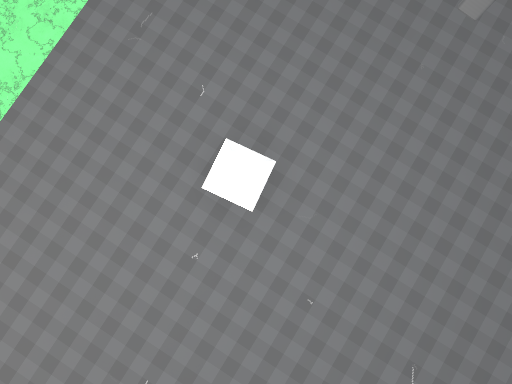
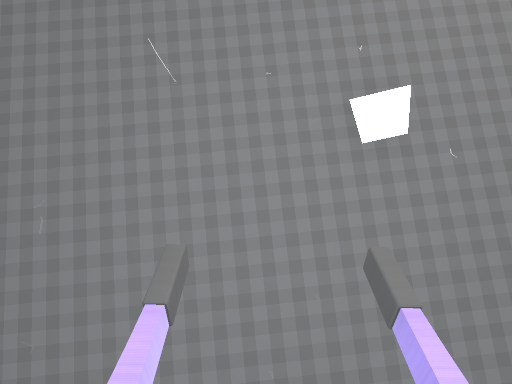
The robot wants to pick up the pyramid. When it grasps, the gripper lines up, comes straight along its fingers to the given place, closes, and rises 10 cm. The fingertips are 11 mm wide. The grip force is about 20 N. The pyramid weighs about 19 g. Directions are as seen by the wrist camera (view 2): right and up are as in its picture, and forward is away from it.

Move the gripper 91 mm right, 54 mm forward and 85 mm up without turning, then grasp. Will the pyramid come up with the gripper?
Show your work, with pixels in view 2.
Open fingertips: (353, 102) and (476, 104)
Their height above the table: 43 mm
Way in: clear.
Between the pads: nothing. They close 6 mm short of it.
Answer: No.
